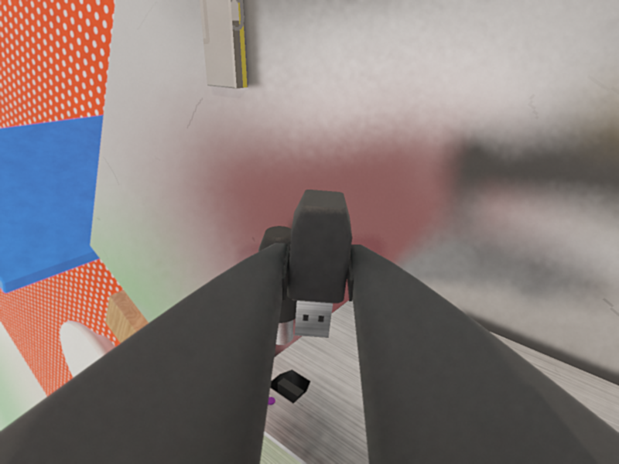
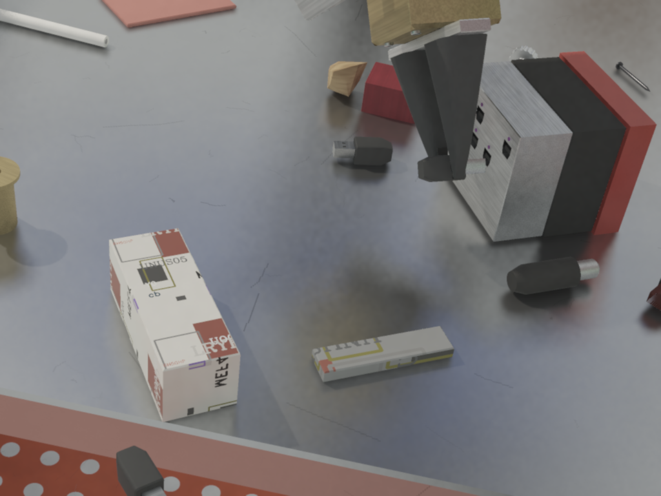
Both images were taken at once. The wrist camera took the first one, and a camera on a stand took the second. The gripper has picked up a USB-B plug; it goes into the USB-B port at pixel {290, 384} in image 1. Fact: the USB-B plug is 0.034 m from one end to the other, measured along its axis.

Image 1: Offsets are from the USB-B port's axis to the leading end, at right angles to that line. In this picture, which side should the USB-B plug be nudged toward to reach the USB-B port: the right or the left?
It should be nudged toward the left.
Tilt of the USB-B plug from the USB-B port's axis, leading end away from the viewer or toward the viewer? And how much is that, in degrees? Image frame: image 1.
2° away
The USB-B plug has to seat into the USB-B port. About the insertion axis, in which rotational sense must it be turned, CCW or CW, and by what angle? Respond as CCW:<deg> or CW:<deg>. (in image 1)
CW:38
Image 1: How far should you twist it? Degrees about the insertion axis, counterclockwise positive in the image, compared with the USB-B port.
-38
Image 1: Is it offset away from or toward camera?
Away
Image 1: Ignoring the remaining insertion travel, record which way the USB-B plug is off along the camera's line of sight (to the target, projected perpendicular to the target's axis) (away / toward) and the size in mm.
Away, 7 mm
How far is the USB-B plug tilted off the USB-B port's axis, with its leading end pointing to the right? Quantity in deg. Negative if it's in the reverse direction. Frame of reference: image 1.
-3
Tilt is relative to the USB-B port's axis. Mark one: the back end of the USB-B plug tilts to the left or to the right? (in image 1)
right
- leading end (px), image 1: [311, 327]
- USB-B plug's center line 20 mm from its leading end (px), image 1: [318, 256]
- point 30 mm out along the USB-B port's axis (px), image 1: [292, 276]
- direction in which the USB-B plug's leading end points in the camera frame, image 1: [-0.08, 0.89, 0.46]
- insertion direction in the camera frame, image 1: [-0.03, 0.90, 0.43]
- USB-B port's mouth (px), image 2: [506, 150]
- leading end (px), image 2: [482, 165]
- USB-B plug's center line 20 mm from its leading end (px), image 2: [446, 168]
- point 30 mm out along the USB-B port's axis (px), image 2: [452, 155]
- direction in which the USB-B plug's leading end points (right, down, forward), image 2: [0.96, -0.08, 0.26]
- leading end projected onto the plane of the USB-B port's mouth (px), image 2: [503, 163]
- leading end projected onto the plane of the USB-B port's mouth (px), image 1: [310, 364]
